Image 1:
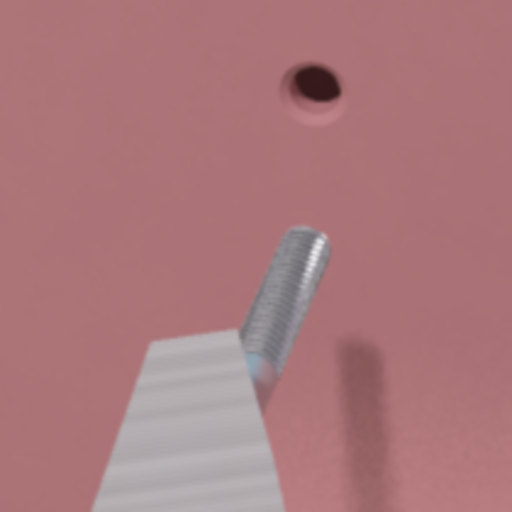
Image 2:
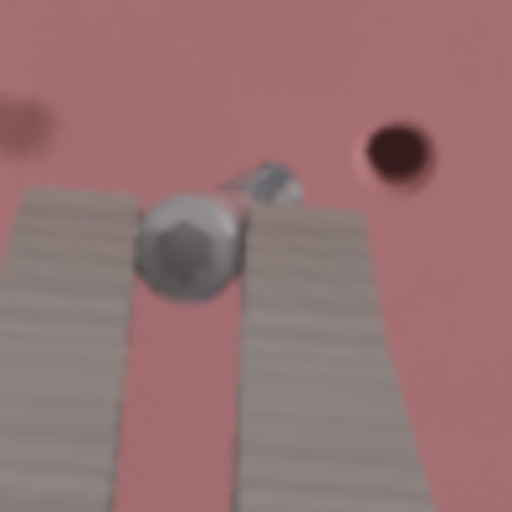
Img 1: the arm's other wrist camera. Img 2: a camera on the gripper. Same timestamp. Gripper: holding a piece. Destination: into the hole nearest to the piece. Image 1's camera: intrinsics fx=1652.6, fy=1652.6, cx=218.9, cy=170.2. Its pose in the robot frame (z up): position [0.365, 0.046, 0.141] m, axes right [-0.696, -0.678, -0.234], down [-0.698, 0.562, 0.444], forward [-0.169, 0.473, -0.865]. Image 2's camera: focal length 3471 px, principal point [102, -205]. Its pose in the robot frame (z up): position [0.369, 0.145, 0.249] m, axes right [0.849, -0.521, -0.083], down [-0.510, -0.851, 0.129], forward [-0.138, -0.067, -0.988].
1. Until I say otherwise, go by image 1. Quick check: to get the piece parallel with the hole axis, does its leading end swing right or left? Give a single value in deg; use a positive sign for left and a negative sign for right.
1

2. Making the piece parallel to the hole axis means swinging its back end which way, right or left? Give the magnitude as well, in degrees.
right, 1°

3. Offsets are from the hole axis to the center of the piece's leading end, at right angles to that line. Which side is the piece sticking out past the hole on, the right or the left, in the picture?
right

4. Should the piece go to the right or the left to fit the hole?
It should go to the left.

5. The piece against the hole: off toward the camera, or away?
away

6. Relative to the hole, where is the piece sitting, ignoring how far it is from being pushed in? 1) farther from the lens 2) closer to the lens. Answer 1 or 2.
1

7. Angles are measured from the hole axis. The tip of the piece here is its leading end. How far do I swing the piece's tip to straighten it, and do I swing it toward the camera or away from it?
11°, away from the camera

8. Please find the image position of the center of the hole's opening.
[313, 93]

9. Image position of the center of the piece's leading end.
[307, 245]

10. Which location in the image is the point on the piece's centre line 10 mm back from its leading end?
[269, 331]

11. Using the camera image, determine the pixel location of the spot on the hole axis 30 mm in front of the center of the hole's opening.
[226, 284]

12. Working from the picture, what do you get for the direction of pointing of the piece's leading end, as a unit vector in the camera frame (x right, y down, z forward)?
[0.31, -0.58, 0.76]

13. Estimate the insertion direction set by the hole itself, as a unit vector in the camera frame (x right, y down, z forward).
[0.23, -0.44, 0.86]

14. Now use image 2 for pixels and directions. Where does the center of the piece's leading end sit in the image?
[272, 192]

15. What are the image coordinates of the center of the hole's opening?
[395, 157]

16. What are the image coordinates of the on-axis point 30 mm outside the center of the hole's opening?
[395, 278]

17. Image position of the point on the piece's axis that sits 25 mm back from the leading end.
[193, 244]

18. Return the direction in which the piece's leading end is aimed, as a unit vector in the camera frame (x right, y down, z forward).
[0.23, -0.01, 0.97]

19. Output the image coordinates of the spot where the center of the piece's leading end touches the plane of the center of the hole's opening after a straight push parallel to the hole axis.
[278, 152]

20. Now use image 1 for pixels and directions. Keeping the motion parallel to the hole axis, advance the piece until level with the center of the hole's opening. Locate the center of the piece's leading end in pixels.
[332, 181]
